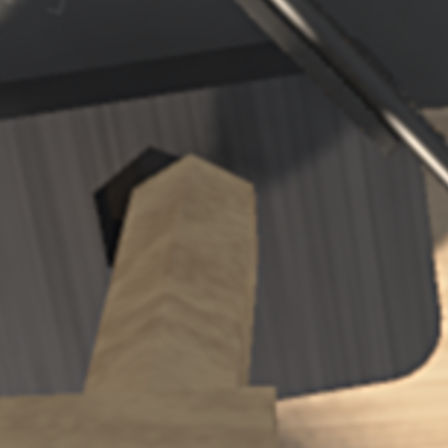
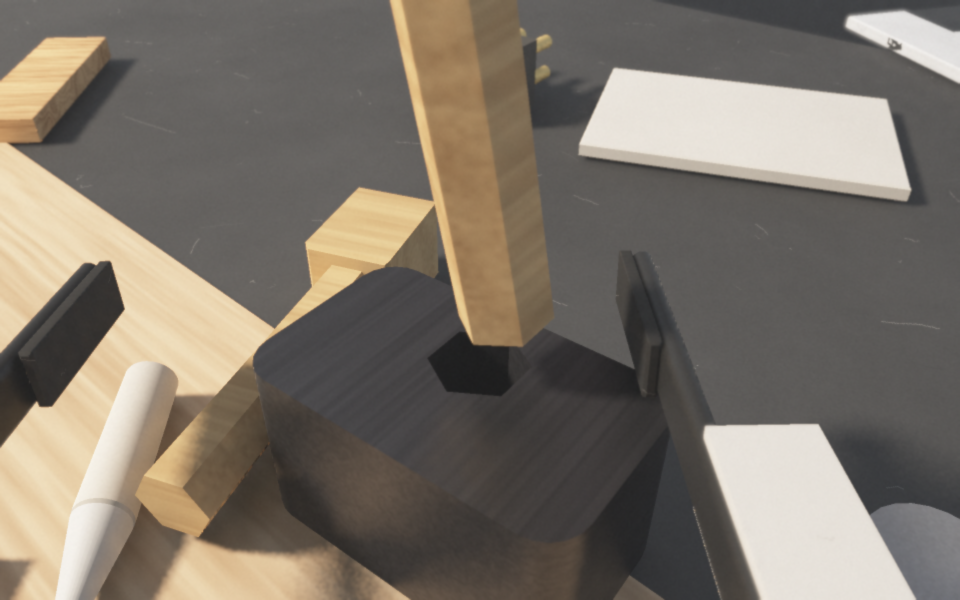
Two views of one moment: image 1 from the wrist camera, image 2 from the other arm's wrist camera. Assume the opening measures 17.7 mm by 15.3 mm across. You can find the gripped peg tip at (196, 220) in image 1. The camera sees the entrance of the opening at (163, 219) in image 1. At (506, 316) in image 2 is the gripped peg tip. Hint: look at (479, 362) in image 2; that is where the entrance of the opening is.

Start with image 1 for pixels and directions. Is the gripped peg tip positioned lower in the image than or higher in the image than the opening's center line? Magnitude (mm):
higher, 2.0 mm
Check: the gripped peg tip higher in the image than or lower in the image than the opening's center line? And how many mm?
higher, 2.0 mm
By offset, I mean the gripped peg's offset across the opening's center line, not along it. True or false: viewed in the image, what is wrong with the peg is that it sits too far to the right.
True
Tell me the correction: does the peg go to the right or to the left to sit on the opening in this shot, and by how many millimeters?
To the left, 3.8 millimeters
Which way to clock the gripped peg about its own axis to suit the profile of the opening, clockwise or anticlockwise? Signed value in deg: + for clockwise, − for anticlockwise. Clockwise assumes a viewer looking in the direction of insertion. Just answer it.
-5.7
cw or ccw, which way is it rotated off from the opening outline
cw
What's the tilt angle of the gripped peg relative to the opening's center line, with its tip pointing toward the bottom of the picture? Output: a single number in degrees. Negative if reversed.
-8.0
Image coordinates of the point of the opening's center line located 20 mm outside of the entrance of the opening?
(164, 258)
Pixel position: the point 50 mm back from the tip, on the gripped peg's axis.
(166, 414)
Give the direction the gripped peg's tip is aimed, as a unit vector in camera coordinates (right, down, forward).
[-0.05, -0.52, 0.85]
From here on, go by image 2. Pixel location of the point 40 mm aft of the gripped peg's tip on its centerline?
(465, 78)
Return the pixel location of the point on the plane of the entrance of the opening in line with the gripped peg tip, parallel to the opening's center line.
(504, 367)
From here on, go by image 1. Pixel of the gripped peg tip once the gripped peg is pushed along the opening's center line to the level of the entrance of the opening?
(194, 201)
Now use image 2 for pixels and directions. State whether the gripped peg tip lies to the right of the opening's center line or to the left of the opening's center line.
right
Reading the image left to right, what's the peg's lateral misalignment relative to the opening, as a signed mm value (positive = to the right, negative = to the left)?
+4.2 mm
